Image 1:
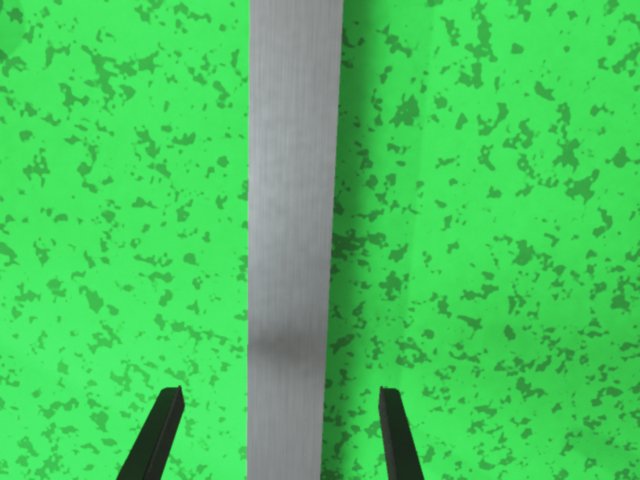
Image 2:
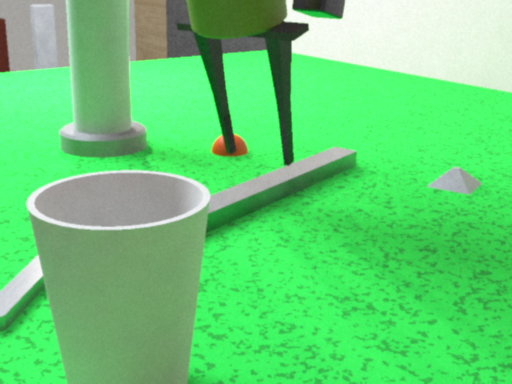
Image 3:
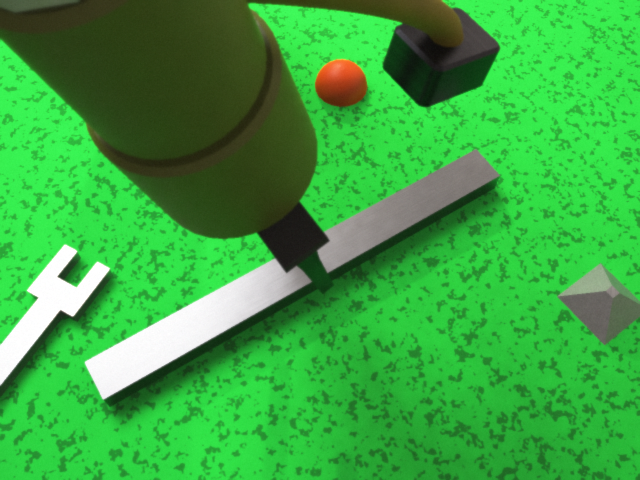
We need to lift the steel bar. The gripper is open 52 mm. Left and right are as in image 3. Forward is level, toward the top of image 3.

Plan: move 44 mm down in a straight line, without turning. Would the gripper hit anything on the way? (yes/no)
yes
